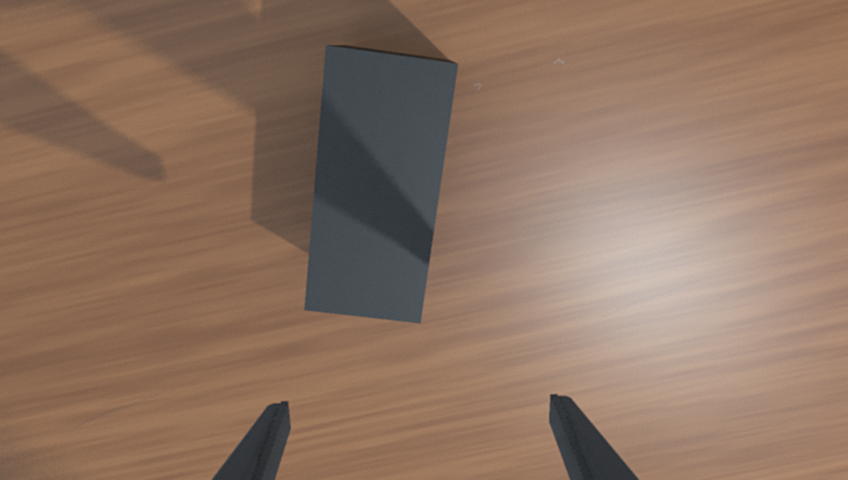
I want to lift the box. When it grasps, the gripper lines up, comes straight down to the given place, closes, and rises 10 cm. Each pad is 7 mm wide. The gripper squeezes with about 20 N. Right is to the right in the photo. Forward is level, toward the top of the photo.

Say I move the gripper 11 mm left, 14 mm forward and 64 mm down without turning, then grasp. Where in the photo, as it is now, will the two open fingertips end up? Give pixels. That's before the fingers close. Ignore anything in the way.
(288, 252) and (468, 248)

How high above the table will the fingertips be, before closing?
20 mm

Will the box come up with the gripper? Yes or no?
Yes

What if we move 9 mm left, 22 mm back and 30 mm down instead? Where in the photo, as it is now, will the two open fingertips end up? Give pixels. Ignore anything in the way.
(283, 420) and (487, 415)
